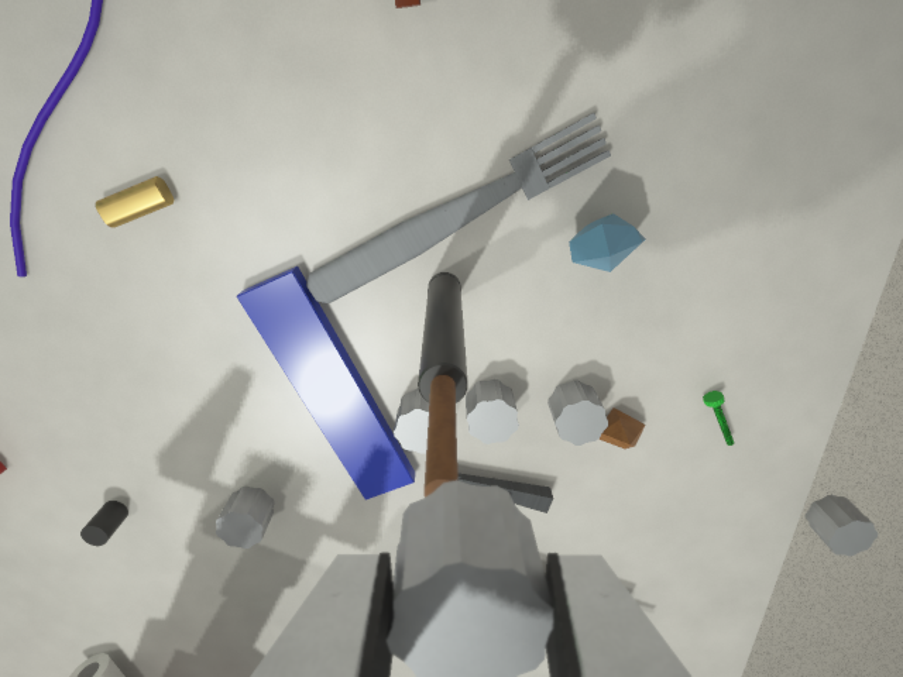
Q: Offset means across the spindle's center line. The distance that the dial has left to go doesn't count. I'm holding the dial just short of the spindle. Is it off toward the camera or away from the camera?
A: It's off toward the camera.

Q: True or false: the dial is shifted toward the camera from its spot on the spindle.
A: True

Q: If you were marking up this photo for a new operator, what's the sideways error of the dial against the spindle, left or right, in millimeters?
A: Right, 4.6 mm

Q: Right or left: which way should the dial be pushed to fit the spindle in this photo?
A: It should be pushed to the left.

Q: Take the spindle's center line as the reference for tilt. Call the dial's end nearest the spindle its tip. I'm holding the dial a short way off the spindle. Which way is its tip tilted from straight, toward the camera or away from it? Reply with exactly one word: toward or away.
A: away

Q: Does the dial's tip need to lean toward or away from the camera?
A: It needs to lean toward the camera.
